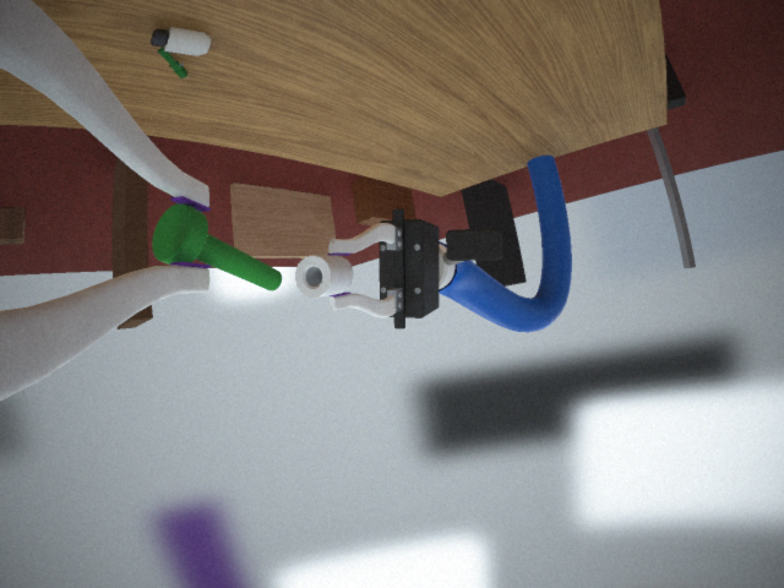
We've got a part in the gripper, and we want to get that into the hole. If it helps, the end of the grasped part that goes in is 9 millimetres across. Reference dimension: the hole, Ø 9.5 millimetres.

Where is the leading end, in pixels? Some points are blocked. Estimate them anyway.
(274, 281)
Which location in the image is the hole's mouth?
(312, 276)
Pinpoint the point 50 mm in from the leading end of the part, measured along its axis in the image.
(185, 238)
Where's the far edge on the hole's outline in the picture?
(304, 277)
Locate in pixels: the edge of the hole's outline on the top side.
(311, 266)
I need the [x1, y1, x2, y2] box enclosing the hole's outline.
[304, 266, 321, 286]
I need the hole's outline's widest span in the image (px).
20 px
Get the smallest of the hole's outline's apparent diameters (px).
17 px
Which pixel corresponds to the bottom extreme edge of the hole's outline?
(313, 286)
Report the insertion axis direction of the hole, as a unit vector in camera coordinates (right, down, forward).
[0.34, -0.09, 0.94]
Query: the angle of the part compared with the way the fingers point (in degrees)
23 deg
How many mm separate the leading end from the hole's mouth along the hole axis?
27.4 mm
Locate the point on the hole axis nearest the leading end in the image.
(278, 280)
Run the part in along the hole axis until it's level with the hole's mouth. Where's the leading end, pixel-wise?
(309, 277)
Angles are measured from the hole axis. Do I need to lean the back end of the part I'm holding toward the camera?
No.
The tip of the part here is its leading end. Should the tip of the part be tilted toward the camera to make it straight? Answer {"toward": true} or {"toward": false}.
{"toward": true}
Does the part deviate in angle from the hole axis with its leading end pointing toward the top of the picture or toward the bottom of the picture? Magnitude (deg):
down, 18 deg
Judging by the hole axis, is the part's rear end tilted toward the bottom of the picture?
no
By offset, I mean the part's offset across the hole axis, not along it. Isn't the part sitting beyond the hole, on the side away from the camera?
Yes
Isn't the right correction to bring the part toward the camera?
Yes
